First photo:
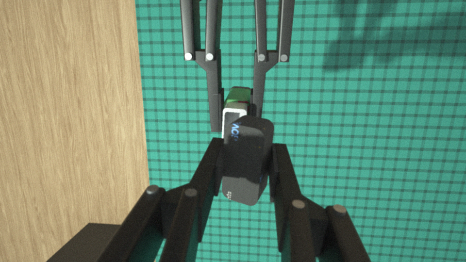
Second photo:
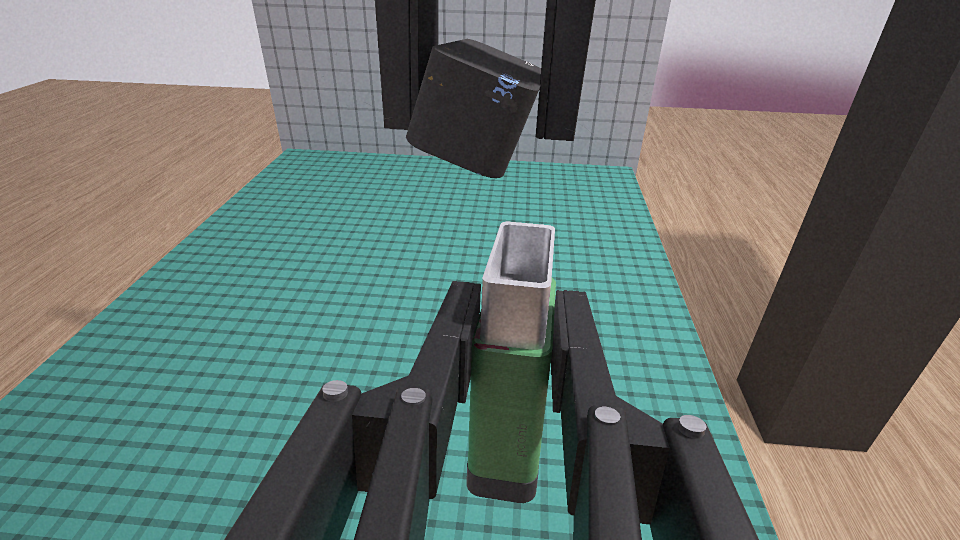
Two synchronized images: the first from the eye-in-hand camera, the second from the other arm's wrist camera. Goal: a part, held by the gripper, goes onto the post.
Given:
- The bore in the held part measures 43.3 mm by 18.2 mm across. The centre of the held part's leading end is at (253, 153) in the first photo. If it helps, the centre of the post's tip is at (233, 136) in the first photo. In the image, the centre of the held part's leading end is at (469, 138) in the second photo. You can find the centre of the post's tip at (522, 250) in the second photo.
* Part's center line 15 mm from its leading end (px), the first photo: (244, 163)
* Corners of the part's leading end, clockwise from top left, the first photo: (239, 113), (275, 120), (266, 191), (234, 181)
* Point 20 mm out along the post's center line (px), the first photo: (230, 147)
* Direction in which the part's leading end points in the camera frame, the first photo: [0.41, -0.31, 0.86]
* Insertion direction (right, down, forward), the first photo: [0.10, -0.36, 0.93]
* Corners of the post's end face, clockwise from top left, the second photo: (501, 220), (555, 225), (550, 289), (481, 281)
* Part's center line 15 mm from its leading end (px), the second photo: (491, 79)
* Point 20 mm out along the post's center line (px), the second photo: (528, 179)
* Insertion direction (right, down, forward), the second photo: [-0.03, 0.90, 0.44]
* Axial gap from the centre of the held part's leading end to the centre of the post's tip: 29.7 mm
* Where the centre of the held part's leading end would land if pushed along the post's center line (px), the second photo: (467, 247)
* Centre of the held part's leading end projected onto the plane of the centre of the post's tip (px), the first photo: (253, 135)
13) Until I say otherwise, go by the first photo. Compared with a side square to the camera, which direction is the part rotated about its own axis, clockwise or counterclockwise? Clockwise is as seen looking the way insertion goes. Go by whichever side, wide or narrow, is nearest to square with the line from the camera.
Counterclockwise
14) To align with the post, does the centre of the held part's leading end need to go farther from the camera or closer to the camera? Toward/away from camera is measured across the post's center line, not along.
Farther
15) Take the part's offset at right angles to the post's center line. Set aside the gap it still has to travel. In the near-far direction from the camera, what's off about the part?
It's too near the camera.
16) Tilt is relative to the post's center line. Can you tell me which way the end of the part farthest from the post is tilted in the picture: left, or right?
Left
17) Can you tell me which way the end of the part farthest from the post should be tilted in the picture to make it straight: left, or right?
Right
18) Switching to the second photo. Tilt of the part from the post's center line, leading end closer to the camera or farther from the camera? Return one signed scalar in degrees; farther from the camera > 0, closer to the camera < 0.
+2
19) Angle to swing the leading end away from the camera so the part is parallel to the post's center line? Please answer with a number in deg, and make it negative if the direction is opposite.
-2
